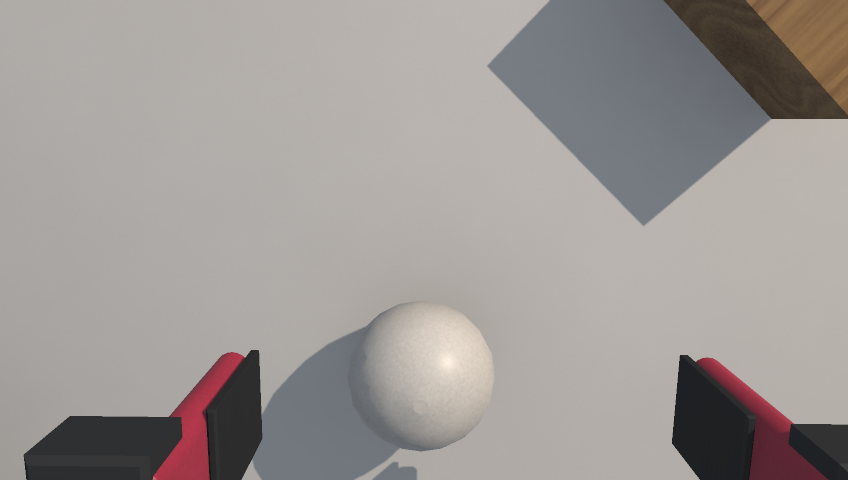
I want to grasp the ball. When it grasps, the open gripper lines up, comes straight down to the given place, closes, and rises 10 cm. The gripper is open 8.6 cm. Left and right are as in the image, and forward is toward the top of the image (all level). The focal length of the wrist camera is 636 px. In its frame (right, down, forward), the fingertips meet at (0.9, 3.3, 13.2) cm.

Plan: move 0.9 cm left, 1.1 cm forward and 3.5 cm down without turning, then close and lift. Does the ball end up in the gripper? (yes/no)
no

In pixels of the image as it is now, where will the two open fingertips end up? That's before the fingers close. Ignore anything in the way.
(260, 295) and (591, 299)

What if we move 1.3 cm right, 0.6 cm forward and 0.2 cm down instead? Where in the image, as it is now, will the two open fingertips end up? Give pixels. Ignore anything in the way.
(326, 362) and (736, 367)

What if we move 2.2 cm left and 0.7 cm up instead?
(141, 410) and (578, 414)

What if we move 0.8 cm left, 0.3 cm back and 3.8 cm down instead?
(269, 345) and (590, 349)
